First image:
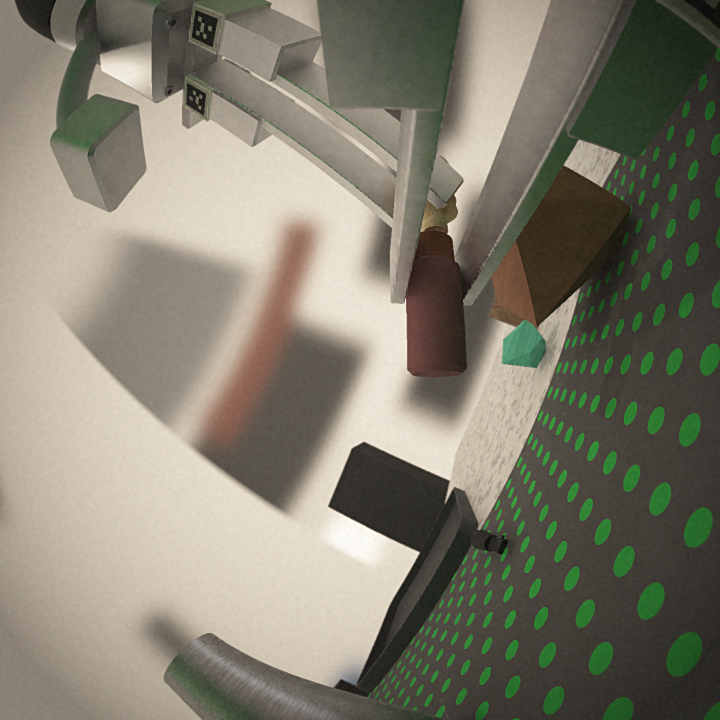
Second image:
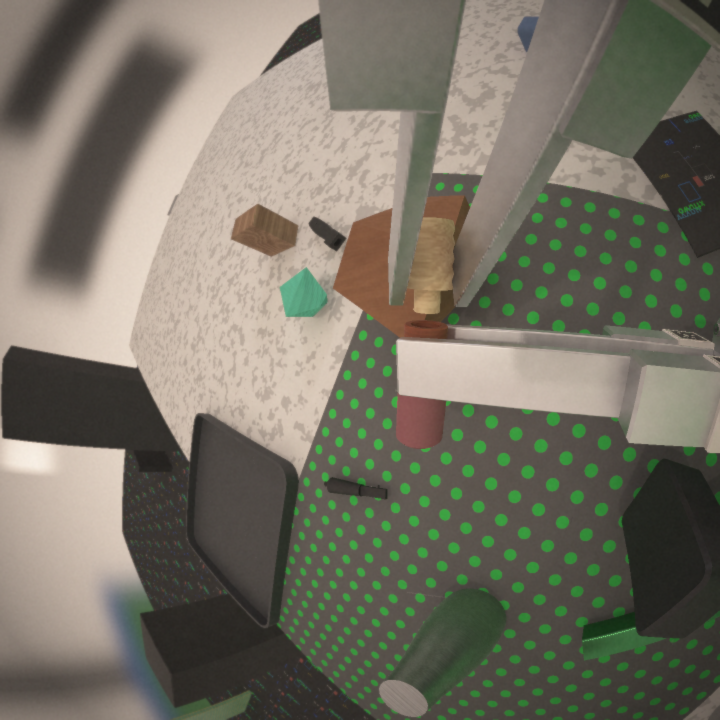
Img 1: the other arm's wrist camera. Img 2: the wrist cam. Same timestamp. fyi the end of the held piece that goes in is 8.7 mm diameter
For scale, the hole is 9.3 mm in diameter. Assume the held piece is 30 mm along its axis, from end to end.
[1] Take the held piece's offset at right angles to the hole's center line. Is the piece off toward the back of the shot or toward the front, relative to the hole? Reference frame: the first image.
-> Toward the back
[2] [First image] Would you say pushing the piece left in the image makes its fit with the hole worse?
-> No
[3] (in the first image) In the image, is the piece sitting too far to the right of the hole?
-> Yes
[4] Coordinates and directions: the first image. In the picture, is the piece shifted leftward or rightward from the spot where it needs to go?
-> It's shifted rightward.
